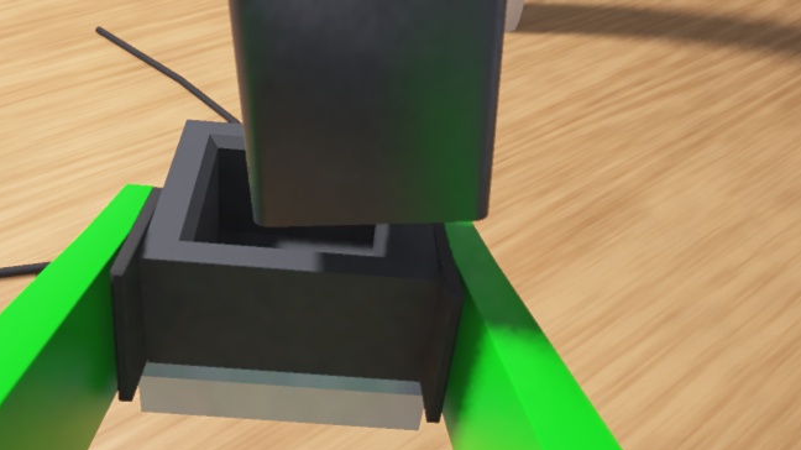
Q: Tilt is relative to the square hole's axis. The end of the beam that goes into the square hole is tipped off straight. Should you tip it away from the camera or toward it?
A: away
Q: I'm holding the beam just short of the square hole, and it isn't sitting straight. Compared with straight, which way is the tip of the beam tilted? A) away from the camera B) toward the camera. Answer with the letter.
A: B
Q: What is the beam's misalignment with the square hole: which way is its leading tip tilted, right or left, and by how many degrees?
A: Right, 7 degrees
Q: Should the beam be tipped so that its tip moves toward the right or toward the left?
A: Its tip should move toward the left.
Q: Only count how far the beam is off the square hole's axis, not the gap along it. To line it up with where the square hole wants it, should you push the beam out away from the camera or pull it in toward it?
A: Push out
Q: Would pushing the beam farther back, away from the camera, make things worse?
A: No
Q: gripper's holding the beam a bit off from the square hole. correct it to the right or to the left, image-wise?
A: to the left
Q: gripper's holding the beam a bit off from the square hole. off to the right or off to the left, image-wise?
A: to the right
